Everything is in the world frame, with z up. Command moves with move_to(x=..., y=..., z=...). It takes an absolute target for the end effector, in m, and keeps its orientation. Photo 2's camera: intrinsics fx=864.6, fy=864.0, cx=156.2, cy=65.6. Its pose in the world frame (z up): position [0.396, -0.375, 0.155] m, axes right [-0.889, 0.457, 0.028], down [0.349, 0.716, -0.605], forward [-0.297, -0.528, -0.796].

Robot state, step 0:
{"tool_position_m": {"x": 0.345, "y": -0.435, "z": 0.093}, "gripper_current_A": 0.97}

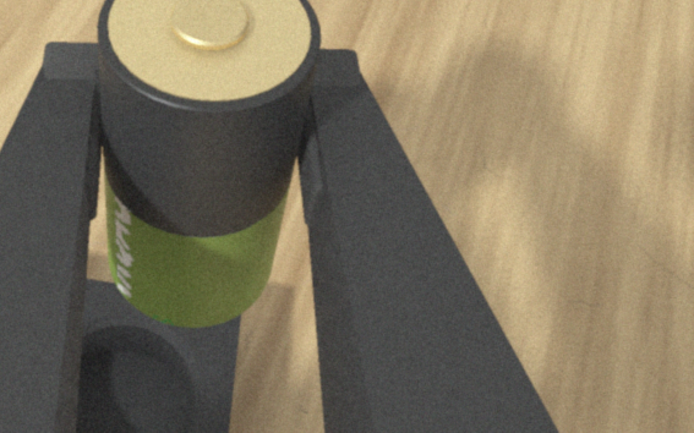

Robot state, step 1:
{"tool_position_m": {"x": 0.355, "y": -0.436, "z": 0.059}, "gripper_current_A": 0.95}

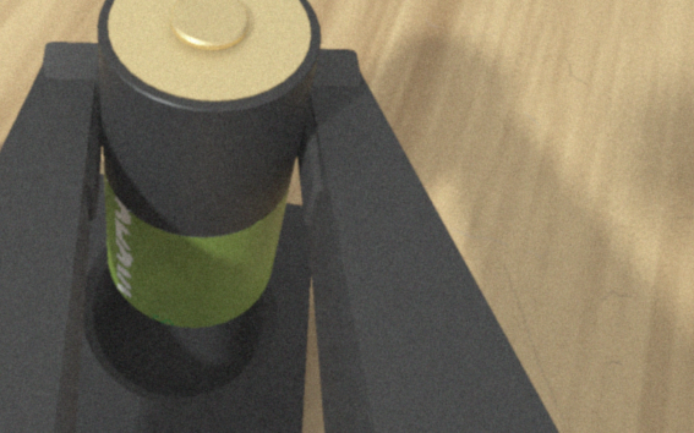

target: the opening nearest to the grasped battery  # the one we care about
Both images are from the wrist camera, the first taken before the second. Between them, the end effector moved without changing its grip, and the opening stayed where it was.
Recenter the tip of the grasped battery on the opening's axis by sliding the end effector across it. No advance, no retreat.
move_to(x=0.358, y=-0.432, z=0.059)
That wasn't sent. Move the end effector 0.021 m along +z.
move_to(x=0.355, y=-0.436, z=0.080)
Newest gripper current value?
0.95 A
